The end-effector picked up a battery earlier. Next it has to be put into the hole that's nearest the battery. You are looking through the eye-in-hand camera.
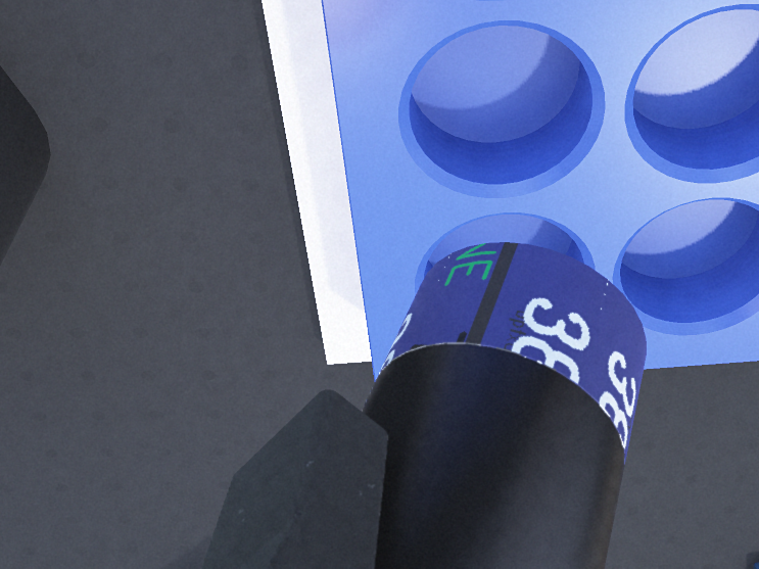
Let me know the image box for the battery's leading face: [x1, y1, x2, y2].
[417, 240, 646, 408]
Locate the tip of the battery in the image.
(528, 330)
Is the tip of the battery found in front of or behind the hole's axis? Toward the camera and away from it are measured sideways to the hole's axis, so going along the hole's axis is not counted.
Behind
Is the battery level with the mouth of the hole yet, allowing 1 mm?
No
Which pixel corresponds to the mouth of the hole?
(502, 115)
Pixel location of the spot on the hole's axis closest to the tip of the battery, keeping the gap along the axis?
(540, 322)
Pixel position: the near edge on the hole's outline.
(487, 32)
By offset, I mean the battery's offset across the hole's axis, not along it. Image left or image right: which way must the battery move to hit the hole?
Image right
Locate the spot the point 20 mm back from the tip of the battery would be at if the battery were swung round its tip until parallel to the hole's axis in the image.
(547, 444)
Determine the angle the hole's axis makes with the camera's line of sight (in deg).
32
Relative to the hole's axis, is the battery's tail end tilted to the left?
Yes
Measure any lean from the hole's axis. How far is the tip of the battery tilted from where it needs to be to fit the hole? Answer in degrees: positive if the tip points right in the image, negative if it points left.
+20°
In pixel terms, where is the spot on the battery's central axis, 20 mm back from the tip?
(491, 443)
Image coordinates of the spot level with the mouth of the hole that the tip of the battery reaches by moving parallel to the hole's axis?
(493, 121)
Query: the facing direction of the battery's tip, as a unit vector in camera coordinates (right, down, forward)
[0.29, -0.61, 0.74]
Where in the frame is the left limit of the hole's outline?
(411, 131)
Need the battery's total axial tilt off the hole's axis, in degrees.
20
